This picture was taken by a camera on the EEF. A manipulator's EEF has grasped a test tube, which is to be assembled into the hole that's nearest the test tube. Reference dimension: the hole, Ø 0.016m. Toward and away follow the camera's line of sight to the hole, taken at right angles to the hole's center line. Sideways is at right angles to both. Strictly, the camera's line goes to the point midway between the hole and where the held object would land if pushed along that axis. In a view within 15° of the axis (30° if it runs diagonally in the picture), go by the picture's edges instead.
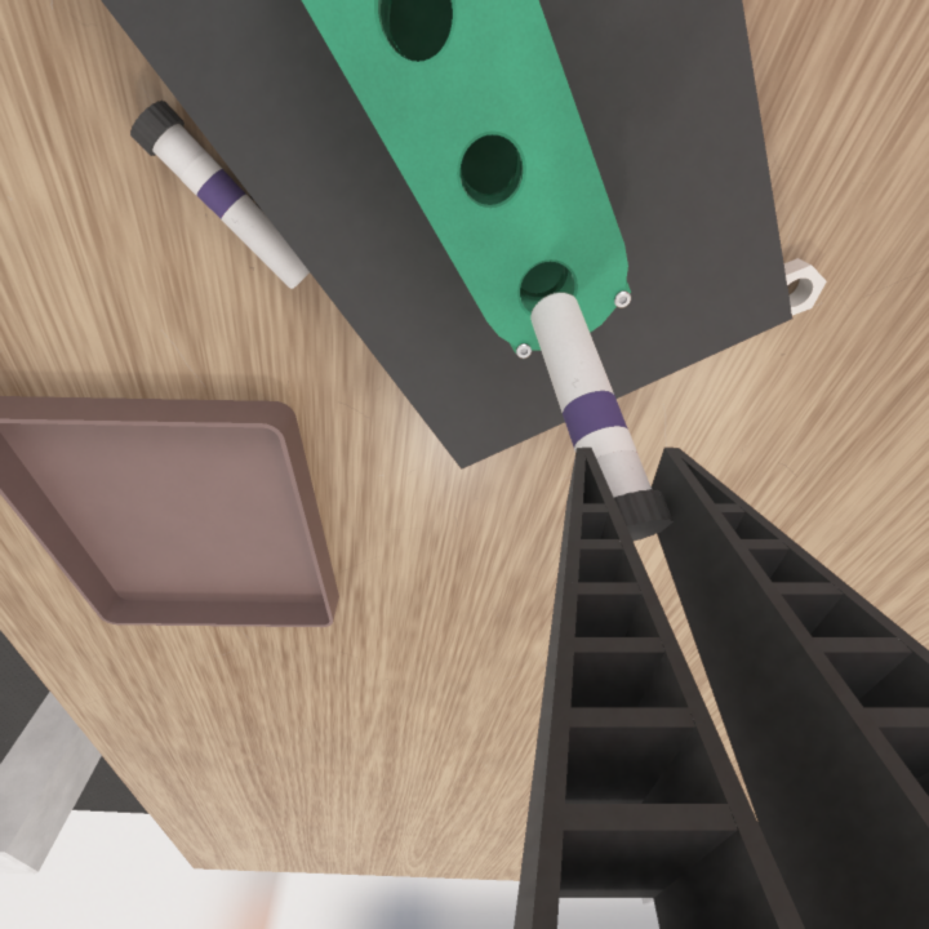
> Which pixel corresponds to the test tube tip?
[553, 309]
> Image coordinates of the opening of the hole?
[547, 291]
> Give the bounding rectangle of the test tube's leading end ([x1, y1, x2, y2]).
[532, 292, 573, 324]
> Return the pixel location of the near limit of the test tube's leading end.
[547, 296]
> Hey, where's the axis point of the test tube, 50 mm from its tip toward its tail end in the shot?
[610, 464]
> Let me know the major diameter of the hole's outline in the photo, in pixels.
58 px
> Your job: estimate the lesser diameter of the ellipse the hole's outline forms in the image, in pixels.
52 px
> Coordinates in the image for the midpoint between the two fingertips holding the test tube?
[619, 476]
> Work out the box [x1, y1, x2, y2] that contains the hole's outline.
[520, 262, 575, 317]
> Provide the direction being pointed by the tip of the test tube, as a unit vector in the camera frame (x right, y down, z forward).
[-0.19, -0.88, 0.43]
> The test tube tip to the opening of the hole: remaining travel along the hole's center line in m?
0.0060 m
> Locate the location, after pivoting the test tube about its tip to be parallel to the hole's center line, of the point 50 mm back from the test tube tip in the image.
[589, 401]
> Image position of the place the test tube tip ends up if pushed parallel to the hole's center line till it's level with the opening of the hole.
[550, 301]
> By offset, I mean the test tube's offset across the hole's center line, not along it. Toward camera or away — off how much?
3.3 mm away from the camera.
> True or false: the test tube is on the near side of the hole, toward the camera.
False
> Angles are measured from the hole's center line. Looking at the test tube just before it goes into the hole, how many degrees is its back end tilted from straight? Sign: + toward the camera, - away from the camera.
-27.6°
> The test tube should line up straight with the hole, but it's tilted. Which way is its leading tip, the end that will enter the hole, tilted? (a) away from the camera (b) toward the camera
b
